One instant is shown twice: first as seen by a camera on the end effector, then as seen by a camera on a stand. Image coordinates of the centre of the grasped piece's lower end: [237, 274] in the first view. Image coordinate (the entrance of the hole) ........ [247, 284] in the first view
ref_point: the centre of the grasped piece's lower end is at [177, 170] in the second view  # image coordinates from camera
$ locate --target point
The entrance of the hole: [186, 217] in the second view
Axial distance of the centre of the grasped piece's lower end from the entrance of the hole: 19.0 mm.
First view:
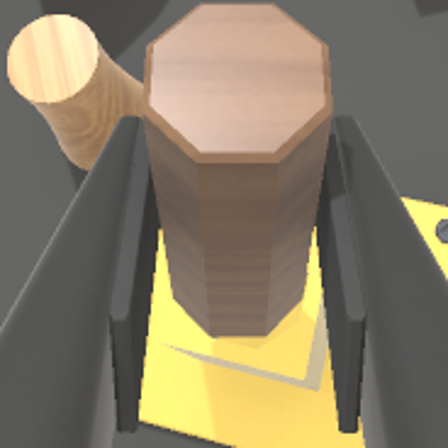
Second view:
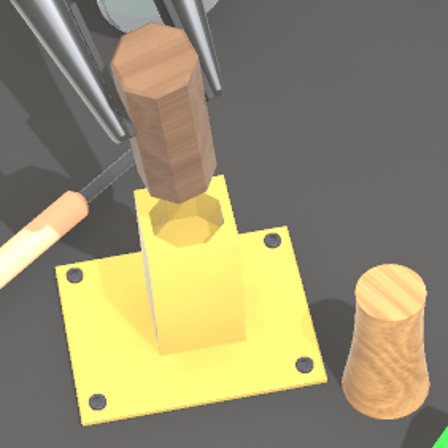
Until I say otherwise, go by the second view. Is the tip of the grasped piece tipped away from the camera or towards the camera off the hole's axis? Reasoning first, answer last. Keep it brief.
If it were straight, the grasped piece would be seen about 41° from end-on
It's seen about 28° from end-on
Its back end leans 41 - 28 = 13° towards the camera, so its tip points away from the camera
Answer: away

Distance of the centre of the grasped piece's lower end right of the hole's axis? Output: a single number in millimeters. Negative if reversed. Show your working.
Tip at [177, 170], hole at [186, 217]
Gap along the axis ≈ 19.0 mm
Pushed straight in, it lands at [182, 215]
Its miss has a component of 4.2 px left
Scale that way ≈ 3.62 px/mm
Offset = 4.2 / 3.62 = 1.2 mm
Answer: -1.2

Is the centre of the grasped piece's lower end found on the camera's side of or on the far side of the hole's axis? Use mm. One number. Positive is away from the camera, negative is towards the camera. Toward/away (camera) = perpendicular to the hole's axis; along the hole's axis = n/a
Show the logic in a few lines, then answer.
Tip at [177, 170], hole at [186, 217]
Gap along the axis ≈ 19.0 mm
Pushed straight in, it lands at [182, 215]
Its miss has a component of 2.6 px away from the camera
Scale that way ≈ 2.82 px/mm
Offset = 2.6 / 2.82 = 0.9 mm
Answer: 0.9

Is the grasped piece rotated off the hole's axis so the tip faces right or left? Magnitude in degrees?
3° right
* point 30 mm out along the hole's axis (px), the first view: [222, 253]
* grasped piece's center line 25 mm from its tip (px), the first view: [237, 206]
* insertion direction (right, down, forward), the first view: [0.14, 0.42, 0.90]
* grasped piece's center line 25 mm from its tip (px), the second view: [168, 125]
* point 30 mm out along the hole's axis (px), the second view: [179, 144]
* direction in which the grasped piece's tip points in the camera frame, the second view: [0.09, 0.32, 0.94]
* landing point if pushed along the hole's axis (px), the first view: [252, 291]

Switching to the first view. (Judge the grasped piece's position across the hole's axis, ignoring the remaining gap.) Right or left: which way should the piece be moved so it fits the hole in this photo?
left

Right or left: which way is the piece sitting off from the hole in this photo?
right
